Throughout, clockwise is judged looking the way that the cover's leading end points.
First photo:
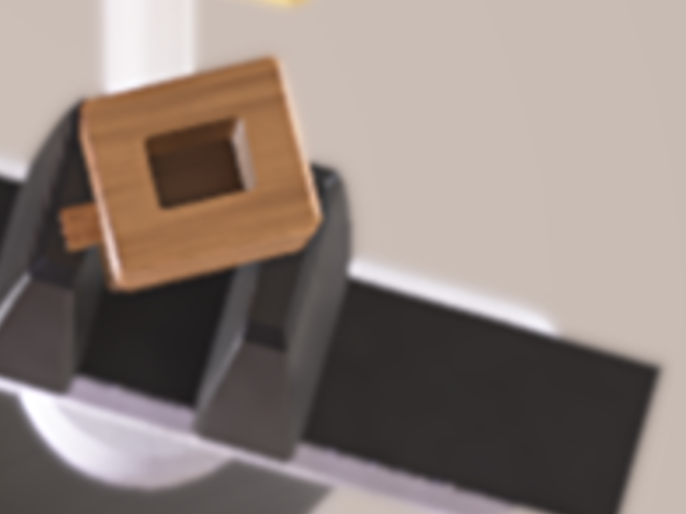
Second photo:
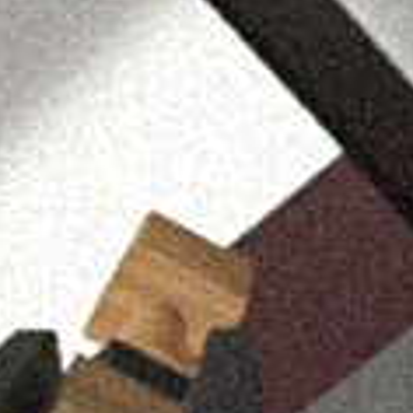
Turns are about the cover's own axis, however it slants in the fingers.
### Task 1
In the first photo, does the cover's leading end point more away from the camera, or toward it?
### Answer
Toward
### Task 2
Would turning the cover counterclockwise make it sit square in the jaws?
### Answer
Yes
